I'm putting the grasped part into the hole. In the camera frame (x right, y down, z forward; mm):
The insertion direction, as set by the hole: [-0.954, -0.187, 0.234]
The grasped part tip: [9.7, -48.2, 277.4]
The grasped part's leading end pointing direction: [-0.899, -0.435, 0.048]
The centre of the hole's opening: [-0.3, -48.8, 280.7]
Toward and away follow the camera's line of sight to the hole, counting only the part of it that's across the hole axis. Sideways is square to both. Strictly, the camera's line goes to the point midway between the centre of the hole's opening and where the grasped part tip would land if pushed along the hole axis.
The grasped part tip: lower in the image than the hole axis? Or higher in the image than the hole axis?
Higher

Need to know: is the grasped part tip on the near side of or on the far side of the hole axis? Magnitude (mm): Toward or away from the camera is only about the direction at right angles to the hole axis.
Near side, 1 mm

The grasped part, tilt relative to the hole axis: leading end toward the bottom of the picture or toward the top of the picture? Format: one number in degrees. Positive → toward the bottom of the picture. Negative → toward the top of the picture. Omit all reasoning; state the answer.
-16.3

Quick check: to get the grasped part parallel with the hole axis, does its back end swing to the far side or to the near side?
Near side
